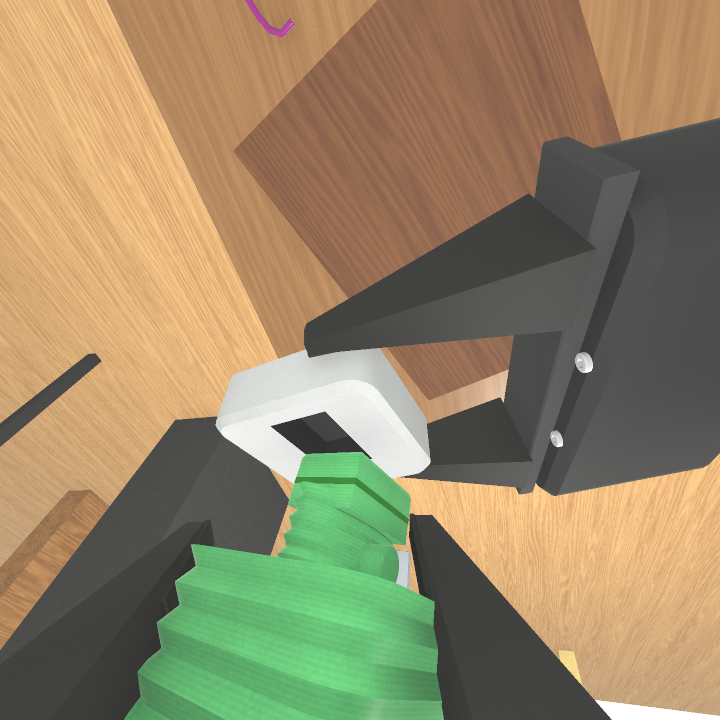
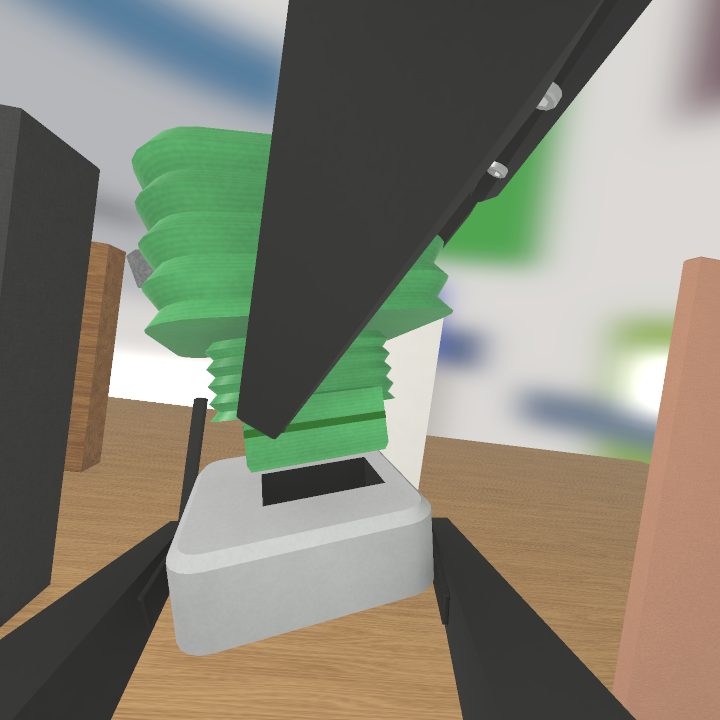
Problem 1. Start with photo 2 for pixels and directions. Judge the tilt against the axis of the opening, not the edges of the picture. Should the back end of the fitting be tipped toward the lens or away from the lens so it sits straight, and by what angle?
Toward the lens, 11°
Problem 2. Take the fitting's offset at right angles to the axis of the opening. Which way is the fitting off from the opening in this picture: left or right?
left
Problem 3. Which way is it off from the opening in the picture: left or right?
Left
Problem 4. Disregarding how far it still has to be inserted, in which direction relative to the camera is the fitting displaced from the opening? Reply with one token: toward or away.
toward
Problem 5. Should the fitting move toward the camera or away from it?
away
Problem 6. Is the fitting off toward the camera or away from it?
toward
